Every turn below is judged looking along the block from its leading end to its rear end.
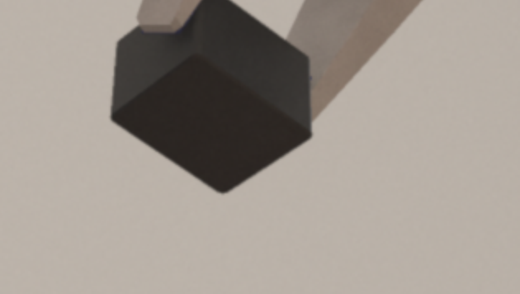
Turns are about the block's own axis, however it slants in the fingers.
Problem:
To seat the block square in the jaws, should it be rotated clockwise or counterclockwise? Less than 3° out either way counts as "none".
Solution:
clockwise
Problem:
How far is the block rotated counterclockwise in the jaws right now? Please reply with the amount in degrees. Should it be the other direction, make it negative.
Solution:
18
